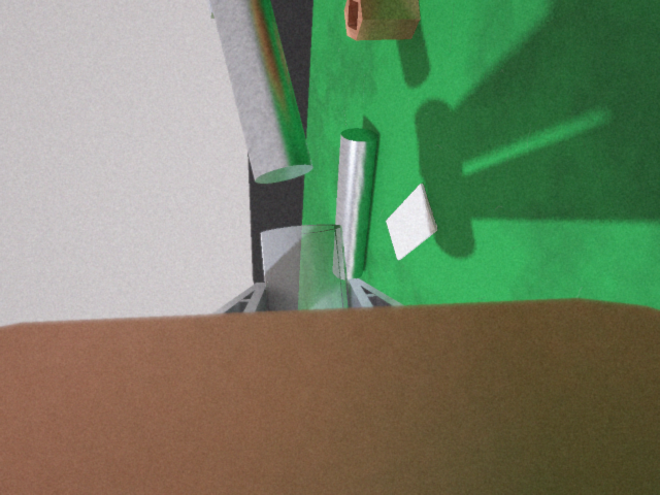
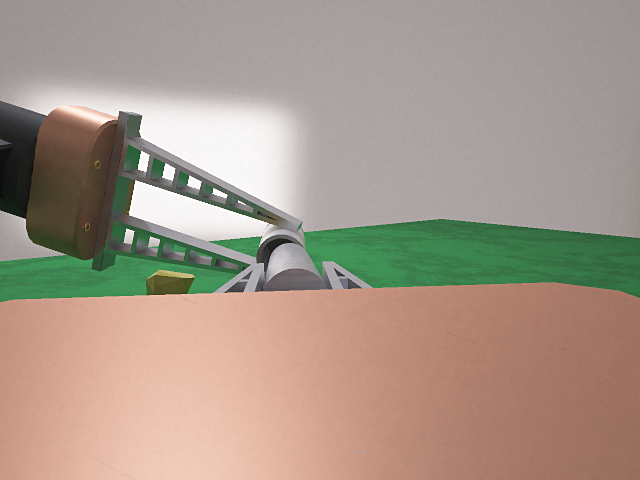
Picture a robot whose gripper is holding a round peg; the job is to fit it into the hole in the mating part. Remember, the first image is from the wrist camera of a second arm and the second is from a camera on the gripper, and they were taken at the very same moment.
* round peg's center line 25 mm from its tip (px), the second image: (290, 271)
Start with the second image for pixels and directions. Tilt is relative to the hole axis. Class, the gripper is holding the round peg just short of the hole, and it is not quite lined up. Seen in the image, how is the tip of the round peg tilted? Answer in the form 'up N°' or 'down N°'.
down 8.7°
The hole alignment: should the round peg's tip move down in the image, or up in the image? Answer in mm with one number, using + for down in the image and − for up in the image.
+3
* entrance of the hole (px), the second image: (281, 258)
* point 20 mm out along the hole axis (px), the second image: (280, 270)
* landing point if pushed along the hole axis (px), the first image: (289, 232)
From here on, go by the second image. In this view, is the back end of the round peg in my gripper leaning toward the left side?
No
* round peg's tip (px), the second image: (289, 263)
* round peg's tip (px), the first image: (284, 174)
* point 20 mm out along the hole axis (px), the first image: (295, 165)
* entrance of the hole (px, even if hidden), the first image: (301, 230)
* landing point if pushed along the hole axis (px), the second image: (290, 253)
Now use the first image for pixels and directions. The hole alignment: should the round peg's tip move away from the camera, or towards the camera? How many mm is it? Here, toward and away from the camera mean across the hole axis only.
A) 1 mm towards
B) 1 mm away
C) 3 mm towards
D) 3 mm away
C
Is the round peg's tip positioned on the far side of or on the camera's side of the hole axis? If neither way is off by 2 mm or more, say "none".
far side
